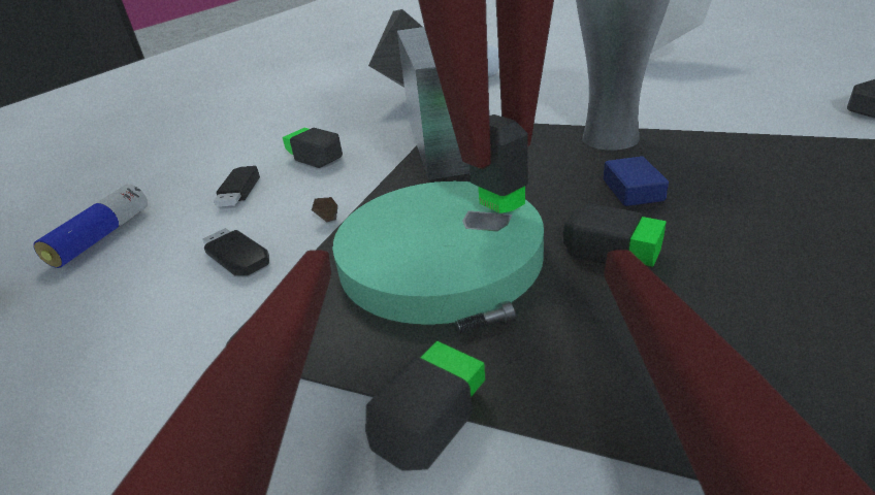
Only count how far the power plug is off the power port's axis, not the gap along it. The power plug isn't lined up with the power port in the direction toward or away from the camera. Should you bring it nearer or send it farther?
Nearer

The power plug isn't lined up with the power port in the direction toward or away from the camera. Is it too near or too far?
Too far

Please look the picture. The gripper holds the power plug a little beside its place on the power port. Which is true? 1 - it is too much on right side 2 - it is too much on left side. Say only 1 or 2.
1

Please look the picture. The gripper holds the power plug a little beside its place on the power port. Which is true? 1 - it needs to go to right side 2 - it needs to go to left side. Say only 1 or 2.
2

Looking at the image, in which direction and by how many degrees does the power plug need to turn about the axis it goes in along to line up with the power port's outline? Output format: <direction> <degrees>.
counterclockwise 32

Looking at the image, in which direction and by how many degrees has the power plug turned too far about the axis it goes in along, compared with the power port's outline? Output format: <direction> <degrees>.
clockwise 32
